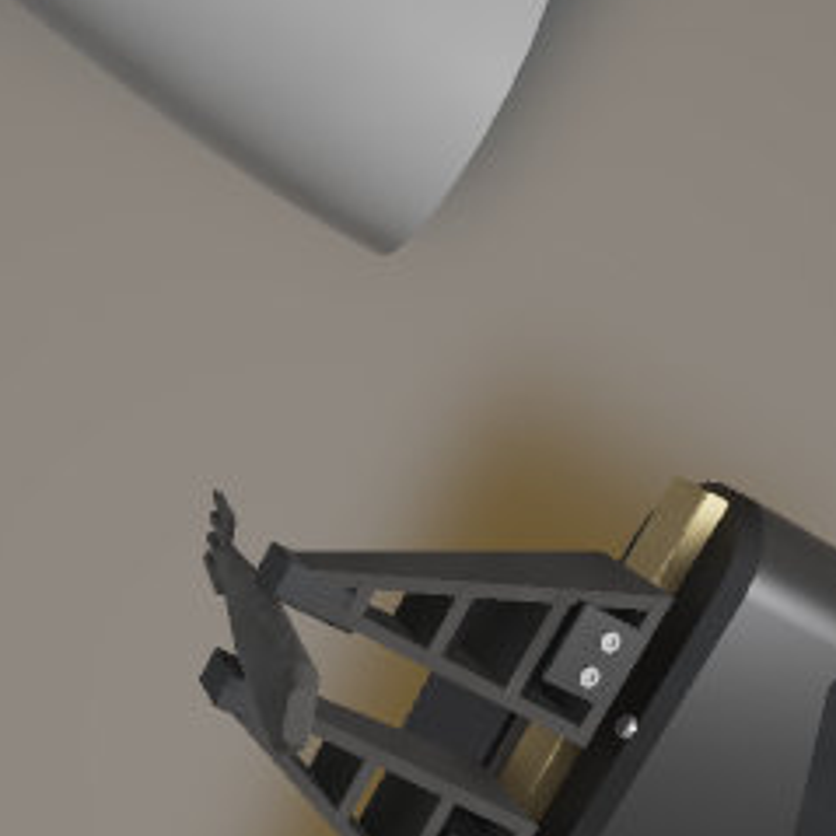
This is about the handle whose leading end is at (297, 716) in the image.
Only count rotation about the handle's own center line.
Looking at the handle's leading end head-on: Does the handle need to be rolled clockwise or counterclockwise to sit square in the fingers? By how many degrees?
Clockwise, 18°
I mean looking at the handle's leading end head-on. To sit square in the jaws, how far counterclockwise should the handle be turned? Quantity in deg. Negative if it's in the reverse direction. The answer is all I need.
-18
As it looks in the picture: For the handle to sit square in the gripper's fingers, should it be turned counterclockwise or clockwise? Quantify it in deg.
Clockwise, 18°
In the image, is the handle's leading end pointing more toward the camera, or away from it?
Toward
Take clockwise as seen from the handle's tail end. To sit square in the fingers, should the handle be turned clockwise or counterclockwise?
Counterclockwise
